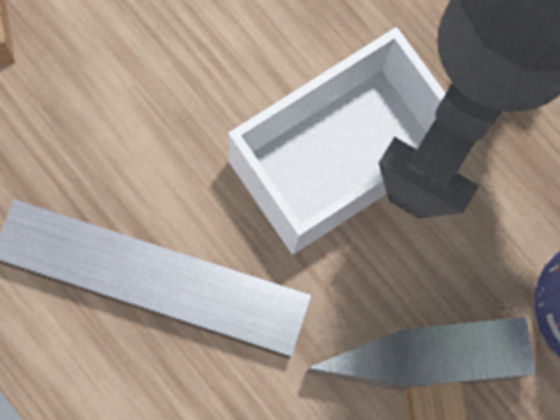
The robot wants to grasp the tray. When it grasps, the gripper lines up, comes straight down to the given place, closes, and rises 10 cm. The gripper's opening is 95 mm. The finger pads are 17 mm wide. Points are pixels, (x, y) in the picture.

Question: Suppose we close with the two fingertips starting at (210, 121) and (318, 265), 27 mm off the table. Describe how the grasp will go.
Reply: It's held firmly, and lifts cleanly.
